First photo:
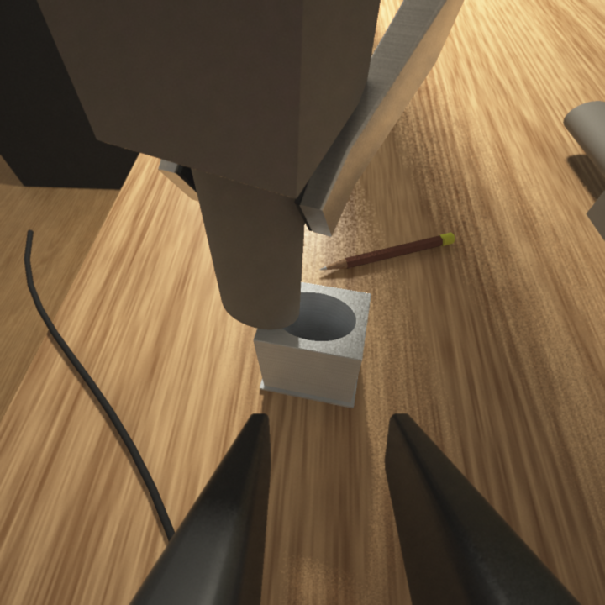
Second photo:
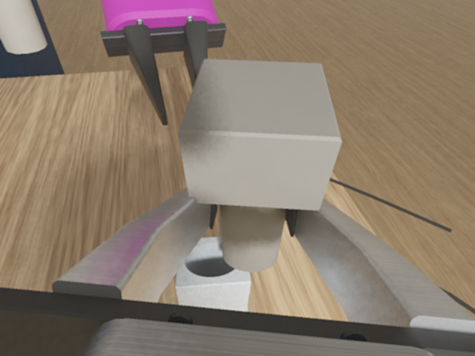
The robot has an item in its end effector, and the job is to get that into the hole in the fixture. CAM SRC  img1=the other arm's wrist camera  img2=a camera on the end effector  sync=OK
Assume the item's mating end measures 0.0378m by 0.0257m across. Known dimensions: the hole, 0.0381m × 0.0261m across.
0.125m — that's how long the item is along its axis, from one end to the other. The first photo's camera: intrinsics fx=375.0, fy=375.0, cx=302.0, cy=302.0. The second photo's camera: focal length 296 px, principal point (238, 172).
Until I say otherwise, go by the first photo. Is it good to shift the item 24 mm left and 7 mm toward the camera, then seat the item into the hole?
Not yet. That move goes the wrong way. Swing the item's back end 3° left, pivoting on its tip. Twist it 10° counterclockwise, as seen from its back end. Move the item 24 mm right and 7 mm toward the camera. Then push it straight in.
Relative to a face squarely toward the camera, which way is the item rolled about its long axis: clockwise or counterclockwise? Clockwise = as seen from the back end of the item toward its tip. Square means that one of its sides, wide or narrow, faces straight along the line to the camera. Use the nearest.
Clockwise
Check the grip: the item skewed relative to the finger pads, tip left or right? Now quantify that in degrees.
Left, 3°
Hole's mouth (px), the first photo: (314, 315)
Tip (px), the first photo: (260, 303)
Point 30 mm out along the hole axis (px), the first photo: (316, 274)
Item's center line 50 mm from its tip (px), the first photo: (253, 221)
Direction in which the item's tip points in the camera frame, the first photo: [-0.04, 0.59, 0.81]
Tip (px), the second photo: (249, 254)
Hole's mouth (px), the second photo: (212, 259)
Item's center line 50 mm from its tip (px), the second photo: (252, 210)
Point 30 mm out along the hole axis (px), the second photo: (211, 233)
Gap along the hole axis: 3 mm
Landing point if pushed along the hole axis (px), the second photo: (249, 256)
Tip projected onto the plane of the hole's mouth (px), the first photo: (260, 306)
